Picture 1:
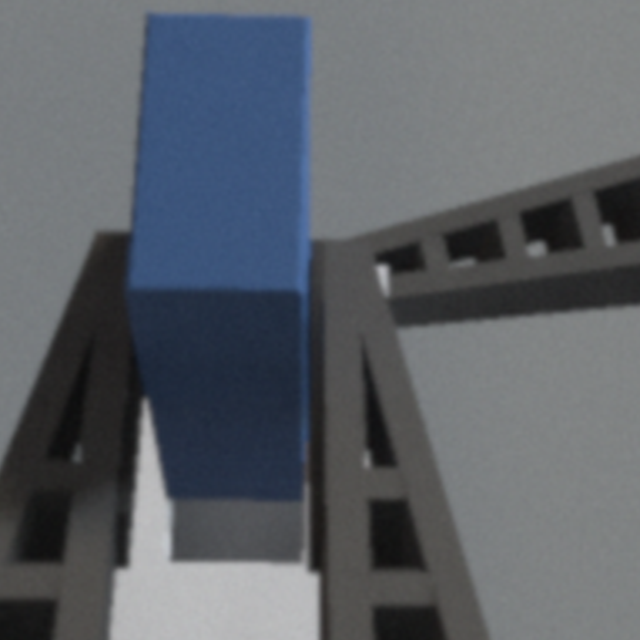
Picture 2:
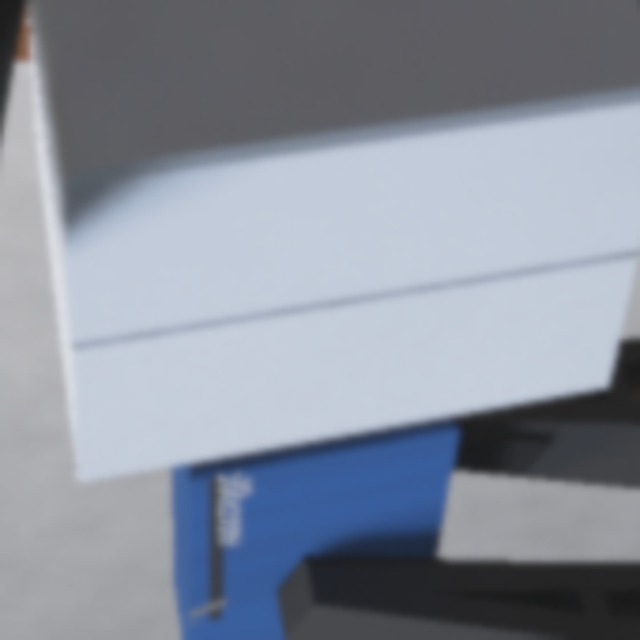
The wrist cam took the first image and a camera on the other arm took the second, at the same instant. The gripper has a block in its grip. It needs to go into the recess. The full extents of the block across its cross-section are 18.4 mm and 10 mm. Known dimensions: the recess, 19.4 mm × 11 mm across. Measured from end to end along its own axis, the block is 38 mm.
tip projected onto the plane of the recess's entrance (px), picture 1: [238, 450]
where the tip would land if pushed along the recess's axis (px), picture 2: [322, 264]
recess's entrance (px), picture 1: [238, 444]
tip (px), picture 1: [240, 381]

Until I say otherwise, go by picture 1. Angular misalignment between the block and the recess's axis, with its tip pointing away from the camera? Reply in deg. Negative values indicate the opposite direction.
0.7
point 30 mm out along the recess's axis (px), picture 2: [298, 498]
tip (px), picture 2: [313, 387]

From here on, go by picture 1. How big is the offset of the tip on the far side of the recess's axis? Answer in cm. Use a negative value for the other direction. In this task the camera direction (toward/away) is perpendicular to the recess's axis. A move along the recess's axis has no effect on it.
-0.05

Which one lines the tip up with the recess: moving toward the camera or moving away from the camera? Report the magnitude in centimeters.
away, 0.05 cm
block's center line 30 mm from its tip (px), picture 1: [226, 208]
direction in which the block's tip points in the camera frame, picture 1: [-0.07, 0.49, 0.87]

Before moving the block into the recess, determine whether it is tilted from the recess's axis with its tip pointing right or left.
right

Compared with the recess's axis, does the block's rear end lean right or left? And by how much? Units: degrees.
left, 2.2°
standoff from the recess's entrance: 1.49 cm
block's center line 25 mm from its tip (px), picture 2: [301, 549]
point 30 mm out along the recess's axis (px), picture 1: [242, 294]
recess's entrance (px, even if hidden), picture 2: [315, 265]
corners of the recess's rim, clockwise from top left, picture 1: [177, 331], [309, 335], [303, 563], [163, 561]
